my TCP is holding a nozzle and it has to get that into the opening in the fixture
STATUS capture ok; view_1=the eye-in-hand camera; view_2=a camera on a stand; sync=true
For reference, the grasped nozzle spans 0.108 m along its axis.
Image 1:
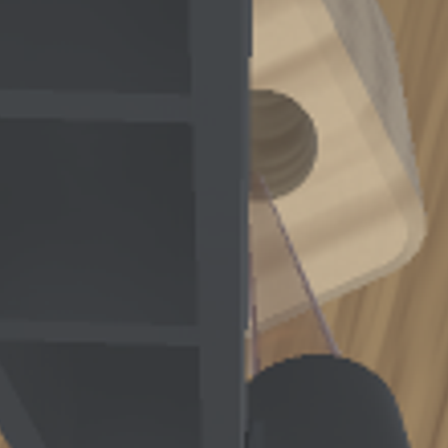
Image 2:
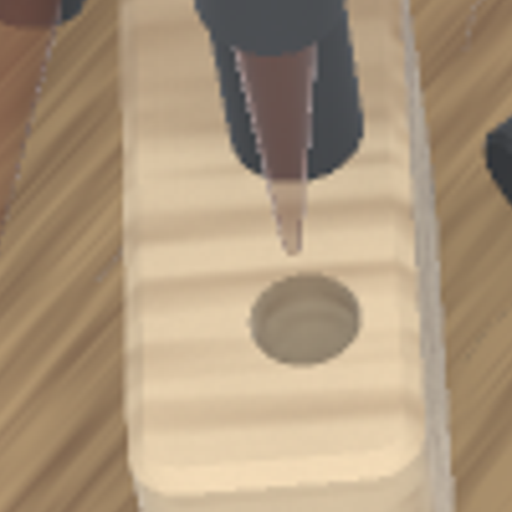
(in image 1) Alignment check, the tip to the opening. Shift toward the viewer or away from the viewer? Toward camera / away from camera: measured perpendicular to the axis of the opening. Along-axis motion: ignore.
away
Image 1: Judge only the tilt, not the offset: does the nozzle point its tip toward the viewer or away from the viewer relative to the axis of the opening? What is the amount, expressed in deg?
2.9° toward
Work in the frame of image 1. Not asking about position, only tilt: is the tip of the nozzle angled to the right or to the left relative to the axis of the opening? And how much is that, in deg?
5.0° left
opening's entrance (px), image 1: (259, 146)
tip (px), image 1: (253, 181)
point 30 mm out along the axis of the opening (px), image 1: (263, 284)
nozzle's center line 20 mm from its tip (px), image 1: (278, 287)
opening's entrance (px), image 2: (305, 319)
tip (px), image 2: (292, 248)
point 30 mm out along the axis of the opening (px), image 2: (271, 132)
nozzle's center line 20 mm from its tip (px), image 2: (282, 134)
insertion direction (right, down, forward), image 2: [-0.03, 0.54, 0.84]
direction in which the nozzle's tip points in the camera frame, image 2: [-0.10, 0.48, 0.87]
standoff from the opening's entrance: 10.4 mm
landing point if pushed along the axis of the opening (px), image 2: (303, 311)
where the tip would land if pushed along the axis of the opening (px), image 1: (252, 137)
